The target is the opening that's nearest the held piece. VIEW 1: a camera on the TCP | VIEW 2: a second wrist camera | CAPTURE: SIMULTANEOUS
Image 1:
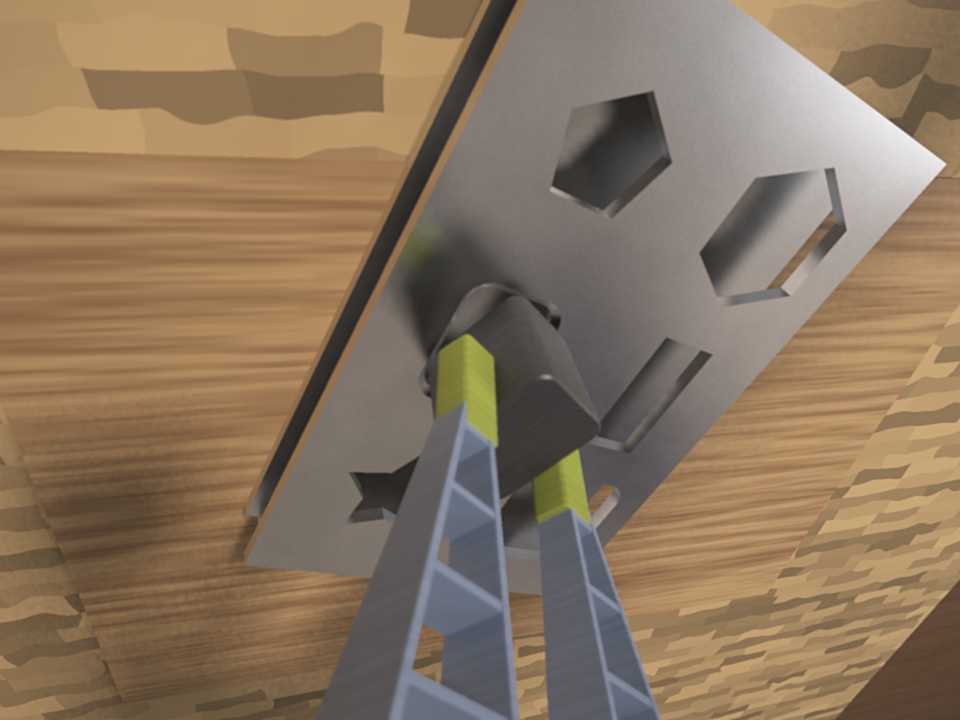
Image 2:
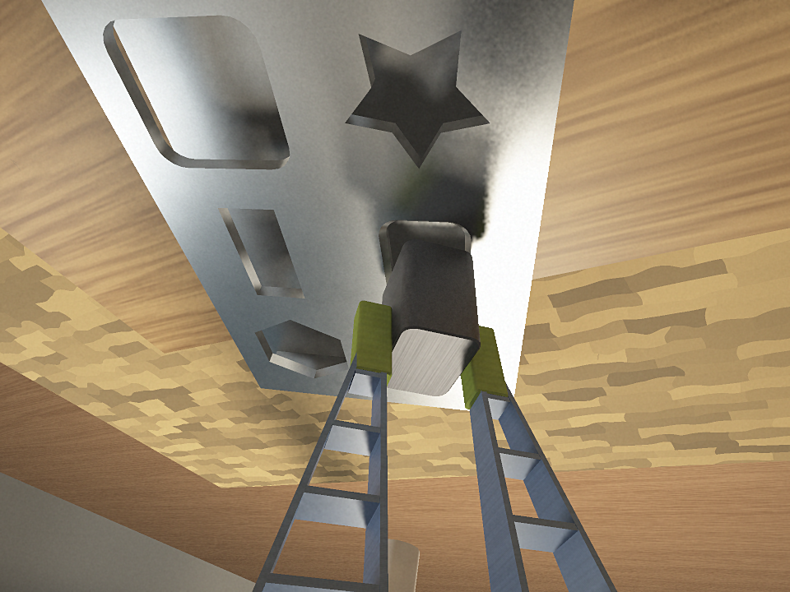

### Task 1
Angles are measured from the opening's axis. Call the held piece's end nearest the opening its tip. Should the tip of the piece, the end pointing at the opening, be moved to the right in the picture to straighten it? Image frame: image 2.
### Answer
Yes
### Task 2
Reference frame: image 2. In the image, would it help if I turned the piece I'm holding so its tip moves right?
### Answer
Yes
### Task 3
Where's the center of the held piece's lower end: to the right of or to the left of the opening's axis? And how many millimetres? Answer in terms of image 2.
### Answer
Right, 1 mm
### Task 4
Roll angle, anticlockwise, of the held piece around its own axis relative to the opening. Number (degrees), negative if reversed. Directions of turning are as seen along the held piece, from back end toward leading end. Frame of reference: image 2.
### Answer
-21.9
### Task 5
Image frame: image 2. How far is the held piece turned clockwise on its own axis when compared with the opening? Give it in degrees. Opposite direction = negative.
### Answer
21.9
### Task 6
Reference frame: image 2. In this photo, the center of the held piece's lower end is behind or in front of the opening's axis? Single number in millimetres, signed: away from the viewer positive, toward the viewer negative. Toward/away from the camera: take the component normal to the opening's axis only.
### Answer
2
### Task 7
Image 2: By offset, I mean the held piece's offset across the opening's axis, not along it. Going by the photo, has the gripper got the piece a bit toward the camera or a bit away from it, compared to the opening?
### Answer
A bit away from the camera, 2 mm.
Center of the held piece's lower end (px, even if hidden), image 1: (496, 354)
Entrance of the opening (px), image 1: (489, 352)
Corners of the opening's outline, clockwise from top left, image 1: (479, 285), (561, 314), (497, 408), (419, 388)
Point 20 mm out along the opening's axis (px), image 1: (511, 403)
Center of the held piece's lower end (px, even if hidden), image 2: (425, 277)
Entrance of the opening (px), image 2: (426, 265)
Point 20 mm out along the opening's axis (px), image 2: (417, 313)
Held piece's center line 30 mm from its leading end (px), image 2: (425, 355)
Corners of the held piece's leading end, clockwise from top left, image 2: (408, 236), (474, 253), (440, 312), (381, 300)
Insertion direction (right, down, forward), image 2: [0.17, -0.75, 0.64]
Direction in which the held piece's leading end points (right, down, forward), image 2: [0.04, -0.75, 0.66]
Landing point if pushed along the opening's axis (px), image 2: (427, 269)
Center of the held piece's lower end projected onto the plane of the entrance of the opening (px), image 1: (492, 346)
